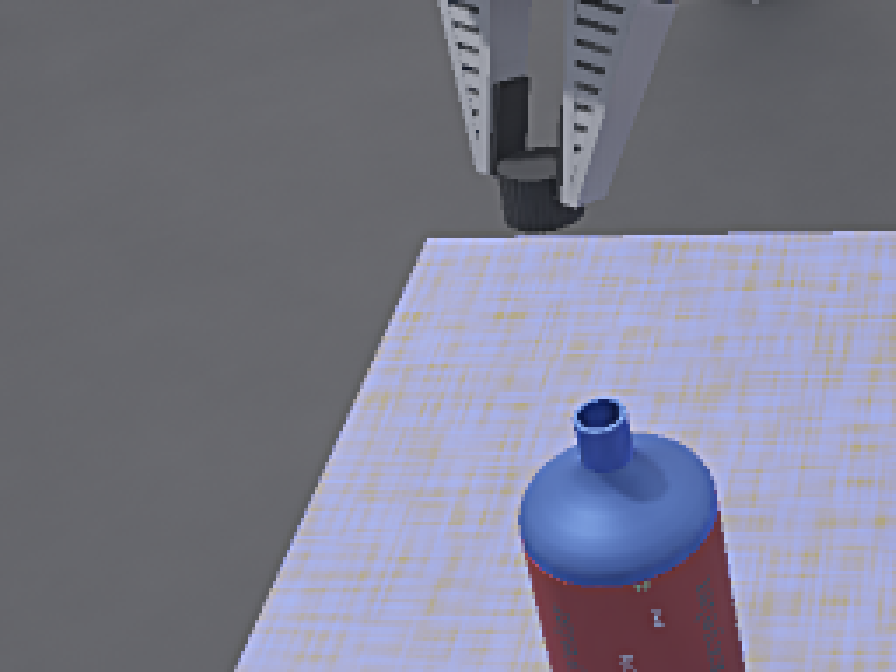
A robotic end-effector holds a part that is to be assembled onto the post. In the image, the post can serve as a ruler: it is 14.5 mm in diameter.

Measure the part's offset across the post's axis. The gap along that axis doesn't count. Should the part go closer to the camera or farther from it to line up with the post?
Farther
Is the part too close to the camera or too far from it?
Too close
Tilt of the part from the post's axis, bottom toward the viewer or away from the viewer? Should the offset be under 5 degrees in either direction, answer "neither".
toward
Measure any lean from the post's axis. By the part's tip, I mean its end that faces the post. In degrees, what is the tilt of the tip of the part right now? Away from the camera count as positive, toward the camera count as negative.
-9°
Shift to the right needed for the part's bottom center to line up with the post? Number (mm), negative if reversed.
3.8
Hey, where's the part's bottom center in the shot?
(545,214)
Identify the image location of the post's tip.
(599,414)
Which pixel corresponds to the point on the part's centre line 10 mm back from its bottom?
(540,177)
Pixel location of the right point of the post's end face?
(626,408)
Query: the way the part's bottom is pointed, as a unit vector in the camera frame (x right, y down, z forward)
[0.09, 0.94, 0.34]
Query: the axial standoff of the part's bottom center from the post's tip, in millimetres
67.7 mm
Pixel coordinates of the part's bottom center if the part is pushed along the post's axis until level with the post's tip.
(587,423)
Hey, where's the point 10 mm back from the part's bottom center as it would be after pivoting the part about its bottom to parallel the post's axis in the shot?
(538,181)
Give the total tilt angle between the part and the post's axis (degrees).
10 degrees
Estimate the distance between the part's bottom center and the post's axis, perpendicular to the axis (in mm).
4.7 mm
